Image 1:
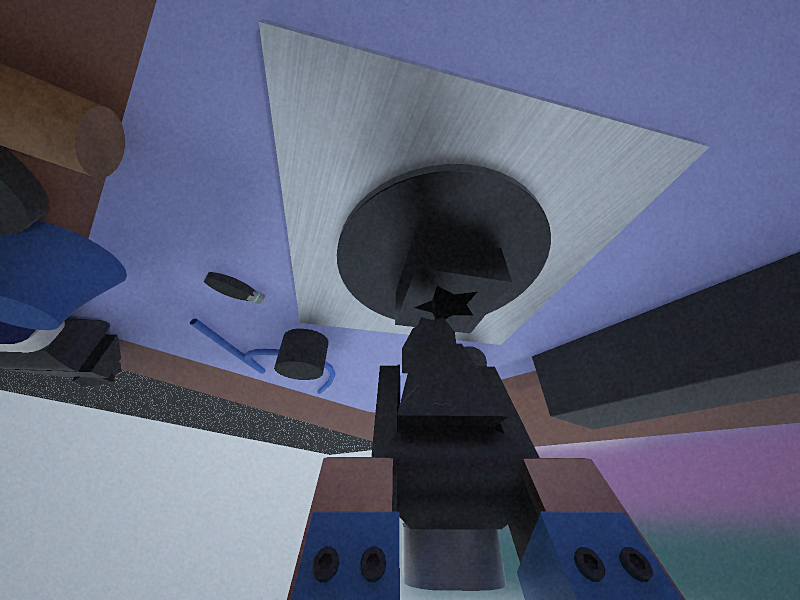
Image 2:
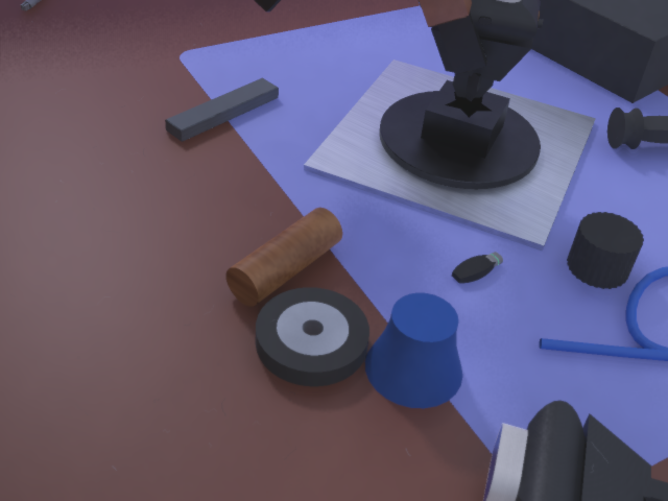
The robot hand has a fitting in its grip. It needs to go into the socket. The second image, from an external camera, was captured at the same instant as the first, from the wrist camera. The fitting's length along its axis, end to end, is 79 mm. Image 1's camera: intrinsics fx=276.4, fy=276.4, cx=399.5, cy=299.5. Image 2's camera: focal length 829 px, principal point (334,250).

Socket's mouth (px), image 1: (447,305)
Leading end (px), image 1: (430,325)
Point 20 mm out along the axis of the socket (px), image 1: (452,343)
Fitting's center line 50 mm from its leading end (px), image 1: (439,453)
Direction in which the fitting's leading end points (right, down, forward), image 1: [0.00, -0.80, 0.60]
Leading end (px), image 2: (468,94)
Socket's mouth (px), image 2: (468,104)
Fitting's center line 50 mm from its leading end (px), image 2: (485,20)
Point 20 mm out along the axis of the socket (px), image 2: (474,76)
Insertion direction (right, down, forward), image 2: [-0.08, 0.74, 0.67]
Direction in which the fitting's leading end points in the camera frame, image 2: [-0.09, 0.74, 0.67]
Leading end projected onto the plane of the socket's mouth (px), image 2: (464,110)
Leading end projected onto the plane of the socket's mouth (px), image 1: (428,303)

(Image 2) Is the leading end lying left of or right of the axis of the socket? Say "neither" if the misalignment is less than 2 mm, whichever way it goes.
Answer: neither

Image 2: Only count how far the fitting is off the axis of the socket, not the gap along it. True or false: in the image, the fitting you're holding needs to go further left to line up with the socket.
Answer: False

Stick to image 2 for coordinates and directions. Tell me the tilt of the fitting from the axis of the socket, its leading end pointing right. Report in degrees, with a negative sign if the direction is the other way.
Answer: -0.6

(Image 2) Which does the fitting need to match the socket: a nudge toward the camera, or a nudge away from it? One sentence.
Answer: It needs a nudge away from the camera.

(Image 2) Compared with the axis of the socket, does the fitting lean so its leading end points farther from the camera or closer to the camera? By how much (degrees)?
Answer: Farther, 0.2 degrees

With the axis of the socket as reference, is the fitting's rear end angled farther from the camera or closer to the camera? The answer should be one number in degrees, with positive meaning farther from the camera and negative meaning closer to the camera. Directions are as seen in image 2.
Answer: -0.2

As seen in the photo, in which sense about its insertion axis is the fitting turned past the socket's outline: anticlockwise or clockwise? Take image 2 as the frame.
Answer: anticlockwise

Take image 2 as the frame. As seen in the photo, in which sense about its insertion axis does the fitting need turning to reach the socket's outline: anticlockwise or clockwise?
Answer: clockwise

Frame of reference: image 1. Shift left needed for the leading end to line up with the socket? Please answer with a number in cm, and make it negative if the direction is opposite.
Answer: -0.85

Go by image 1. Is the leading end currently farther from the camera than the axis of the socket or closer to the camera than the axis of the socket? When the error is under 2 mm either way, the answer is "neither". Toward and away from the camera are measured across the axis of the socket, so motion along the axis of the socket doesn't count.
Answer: Closer

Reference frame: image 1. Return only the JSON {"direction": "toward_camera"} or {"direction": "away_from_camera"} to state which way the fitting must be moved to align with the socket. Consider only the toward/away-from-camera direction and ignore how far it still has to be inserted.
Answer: {"direction": "away_from_camera"}
